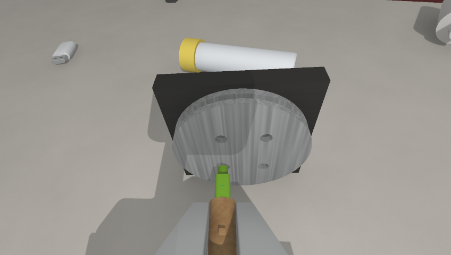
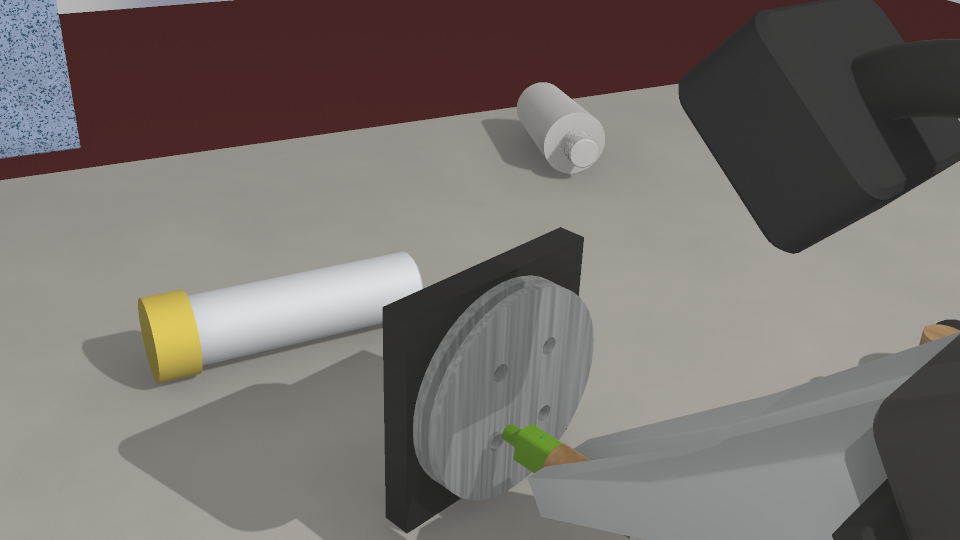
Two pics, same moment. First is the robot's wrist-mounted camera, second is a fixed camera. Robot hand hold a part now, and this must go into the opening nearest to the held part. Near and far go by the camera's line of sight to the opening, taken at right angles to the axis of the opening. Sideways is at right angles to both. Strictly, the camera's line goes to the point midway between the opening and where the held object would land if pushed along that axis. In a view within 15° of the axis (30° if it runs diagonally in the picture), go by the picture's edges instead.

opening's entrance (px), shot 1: (224, 167)
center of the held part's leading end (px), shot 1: (222, 167)
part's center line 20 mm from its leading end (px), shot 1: (222, 207)
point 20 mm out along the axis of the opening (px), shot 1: (223, 203)
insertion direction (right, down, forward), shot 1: [0.02, -0.75, 0.66]
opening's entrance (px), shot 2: (497, 442)
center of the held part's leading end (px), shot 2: (507, 431)
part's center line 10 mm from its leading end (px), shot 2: (534, 449)
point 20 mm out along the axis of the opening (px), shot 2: (549, 475)
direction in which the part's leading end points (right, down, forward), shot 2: [-0.72, -0.39, 0.57]
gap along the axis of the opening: 4.1 mm
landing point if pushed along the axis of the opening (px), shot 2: (497, 425)
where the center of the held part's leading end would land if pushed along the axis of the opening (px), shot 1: (223, 160)
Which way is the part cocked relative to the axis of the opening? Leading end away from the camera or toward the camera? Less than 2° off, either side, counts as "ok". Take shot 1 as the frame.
toward
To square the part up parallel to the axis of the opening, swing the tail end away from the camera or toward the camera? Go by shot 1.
toward
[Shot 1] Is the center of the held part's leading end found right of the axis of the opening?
no
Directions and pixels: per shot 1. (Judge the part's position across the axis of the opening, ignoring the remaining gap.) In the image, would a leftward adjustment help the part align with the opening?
No
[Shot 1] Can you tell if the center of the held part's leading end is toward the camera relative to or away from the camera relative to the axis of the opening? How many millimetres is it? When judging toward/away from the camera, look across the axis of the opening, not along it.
6.4 mm toward
